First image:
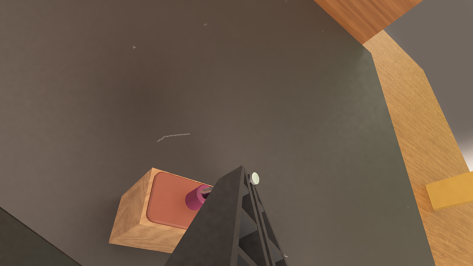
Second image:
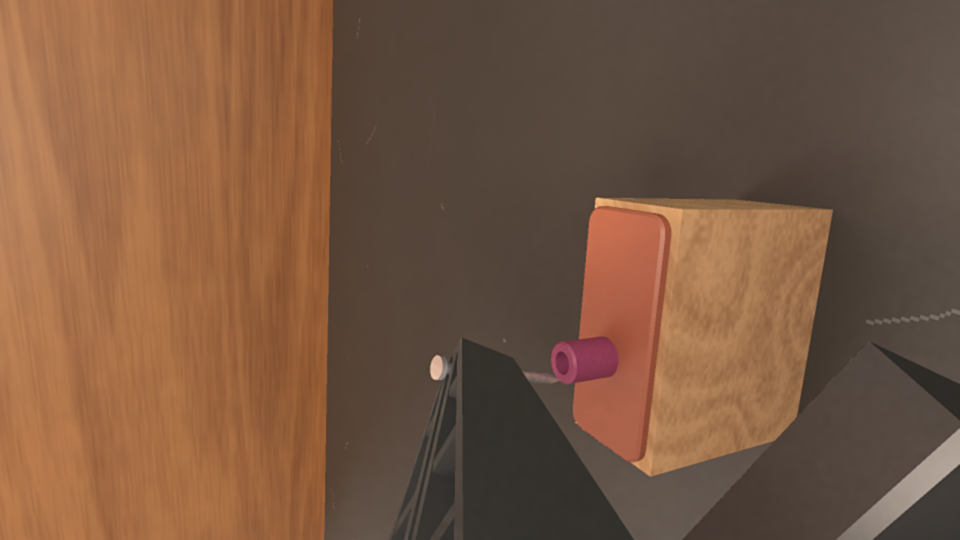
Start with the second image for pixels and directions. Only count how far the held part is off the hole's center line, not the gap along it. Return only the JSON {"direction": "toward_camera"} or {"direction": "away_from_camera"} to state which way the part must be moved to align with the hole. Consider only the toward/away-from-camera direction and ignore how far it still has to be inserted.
{"direction": "toward_camera"}
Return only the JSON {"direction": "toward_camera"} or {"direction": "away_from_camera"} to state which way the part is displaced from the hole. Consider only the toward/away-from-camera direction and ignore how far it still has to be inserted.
{"direction": "away_from_camera"}
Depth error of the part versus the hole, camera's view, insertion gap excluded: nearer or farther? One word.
farther
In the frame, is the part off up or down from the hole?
down
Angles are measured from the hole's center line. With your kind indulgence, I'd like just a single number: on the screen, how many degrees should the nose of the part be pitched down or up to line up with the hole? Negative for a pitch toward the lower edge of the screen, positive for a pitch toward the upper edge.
+11°
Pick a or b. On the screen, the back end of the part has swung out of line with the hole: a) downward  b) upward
b
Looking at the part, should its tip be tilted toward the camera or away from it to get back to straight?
toward
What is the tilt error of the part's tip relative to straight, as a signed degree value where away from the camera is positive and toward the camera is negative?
+9°
